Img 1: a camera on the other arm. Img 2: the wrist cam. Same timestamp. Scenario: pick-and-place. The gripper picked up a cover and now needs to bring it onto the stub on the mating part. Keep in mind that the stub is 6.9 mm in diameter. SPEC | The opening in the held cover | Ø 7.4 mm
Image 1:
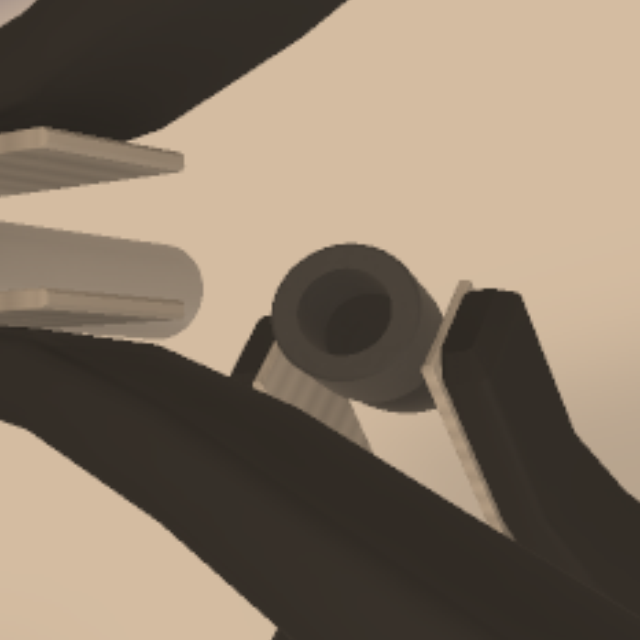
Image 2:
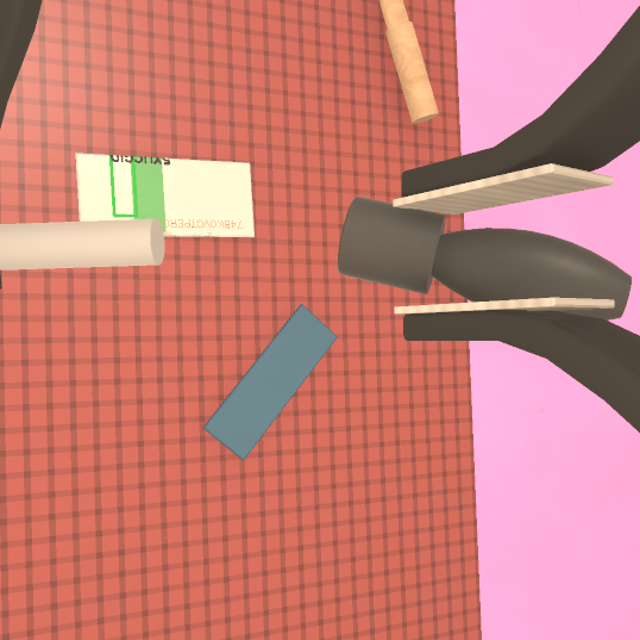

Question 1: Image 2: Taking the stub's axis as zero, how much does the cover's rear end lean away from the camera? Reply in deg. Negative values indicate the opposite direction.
-8
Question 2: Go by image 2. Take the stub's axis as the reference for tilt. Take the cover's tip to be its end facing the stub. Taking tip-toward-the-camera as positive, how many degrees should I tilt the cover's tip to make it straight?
8 degrees
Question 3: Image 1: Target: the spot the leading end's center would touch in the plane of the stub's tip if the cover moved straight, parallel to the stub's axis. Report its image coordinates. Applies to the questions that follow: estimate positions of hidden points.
[159, 292]
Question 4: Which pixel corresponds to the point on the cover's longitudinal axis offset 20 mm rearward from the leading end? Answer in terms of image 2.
[482, 265]
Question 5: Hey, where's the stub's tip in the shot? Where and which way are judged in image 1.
[159, 292]
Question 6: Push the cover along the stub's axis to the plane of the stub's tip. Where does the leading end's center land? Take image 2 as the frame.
[157, 241]
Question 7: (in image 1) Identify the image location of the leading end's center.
[343, 311]
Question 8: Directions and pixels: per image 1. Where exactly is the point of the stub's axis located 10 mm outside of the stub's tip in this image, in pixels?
[229, 299]
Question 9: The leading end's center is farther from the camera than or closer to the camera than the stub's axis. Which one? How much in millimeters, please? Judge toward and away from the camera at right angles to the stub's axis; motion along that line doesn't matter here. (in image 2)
0 mm
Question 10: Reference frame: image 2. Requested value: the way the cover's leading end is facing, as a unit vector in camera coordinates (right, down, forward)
[-0.96, -0.24, 0.15]
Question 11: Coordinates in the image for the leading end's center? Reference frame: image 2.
[348, 235]
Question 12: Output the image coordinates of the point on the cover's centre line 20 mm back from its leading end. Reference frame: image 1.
[386, 349]
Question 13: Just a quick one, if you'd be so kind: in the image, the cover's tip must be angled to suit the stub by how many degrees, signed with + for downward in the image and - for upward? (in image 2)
+14°
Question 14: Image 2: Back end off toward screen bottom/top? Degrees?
Toward screen bottom, 14°
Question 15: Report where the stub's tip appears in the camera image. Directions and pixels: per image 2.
[157, 241]
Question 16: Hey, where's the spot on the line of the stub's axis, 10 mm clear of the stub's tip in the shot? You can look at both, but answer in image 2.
[223, 239]
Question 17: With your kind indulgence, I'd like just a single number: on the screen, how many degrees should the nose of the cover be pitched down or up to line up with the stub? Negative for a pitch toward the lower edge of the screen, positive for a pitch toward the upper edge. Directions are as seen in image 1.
-9°
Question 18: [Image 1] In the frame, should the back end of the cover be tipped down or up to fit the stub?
up
